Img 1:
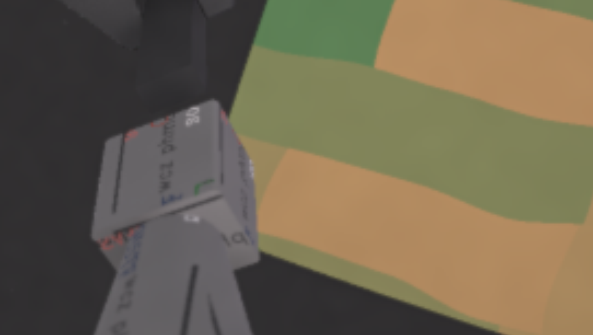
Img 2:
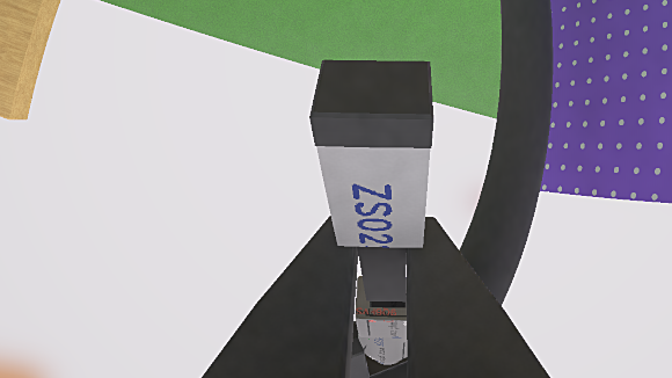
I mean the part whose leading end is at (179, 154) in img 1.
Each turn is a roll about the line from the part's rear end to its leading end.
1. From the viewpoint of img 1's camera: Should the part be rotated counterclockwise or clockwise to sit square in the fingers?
clockwise
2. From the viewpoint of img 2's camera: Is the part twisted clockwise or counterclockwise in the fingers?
clockwise
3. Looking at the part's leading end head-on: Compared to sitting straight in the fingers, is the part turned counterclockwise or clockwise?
clockwise
